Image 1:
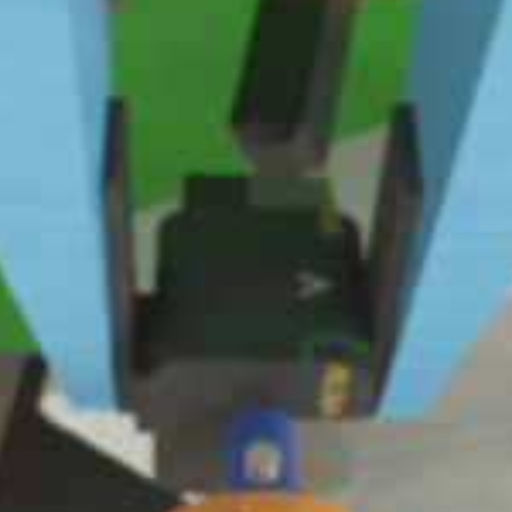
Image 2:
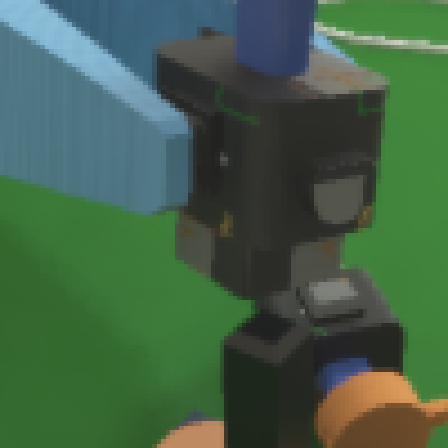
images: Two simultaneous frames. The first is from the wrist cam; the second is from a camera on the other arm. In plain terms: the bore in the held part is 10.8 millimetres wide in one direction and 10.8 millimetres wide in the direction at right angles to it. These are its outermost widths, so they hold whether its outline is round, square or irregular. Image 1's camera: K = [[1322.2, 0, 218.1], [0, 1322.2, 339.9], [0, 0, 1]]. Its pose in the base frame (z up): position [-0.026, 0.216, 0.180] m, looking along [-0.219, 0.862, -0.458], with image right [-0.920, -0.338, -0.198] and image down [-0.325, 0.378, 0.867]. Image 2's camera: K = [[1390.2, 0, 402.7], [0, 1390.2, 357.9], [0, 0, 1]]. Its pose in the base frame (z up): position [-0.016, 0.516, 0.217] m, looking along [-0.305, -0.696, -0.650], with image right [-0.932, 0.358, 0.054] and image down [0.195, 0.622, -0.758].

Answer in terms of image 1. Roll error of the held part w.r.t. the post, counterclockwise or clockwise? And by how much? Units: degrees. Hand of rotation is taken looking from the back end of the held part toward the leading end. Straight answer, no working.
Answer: 21 deg clockwise
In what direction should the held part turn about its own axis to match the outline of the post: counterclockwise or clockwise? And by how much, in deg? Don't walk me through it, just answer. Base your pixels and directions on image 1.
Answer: 21 deg counterclockwise
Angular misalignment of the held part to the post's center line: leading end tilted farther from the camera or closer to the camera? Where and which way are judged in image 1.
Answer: farther
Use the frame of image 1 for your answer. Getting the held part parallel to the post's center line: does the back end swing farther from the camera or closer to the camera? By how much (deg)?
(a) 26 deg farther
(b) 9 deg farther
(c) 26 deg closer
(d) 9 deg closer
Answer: b
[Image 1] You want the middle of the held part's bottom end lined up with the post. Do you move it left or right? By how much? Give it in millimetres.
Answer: 1 mm right
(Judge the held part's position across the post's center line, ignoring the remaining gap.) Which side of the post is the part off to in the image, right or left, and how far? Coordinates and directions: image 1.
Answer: Left, 1 mm
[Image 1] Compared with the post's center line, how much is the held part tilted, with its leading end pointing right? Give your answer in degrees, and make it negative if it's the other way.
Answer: -10
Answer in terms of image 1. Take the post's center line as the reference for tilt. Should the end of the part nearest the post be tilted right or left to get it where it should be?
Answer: right
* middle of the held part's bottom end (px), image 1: [254, 222]
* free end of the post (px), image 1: [274, 160]
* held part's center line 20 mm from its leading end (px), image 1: [256, 352]
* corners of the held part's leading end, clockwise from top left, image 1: [180, 171], [335, 173], [321, 269], [180, 267]
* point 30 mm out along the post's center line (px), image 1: [229, 360]
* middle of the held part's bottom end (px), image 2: [257, 266]
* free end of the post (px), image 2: [267, 326]
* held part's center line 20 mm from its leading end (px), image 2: [266, 140]
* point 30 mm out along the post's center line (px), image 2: [265, 163]
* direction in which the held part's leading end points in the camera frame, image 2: [-0.11, 0.88, 0.46]
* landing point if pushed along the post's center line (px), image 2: [258, 323]
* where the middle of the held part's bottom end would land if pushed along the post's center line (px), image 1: [270, 152]
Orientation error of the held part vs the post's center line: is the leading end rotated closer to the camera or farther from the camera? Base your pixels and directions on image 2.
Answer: closer
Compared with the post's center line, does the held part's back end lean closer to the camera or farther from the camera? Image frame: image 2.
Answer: farther
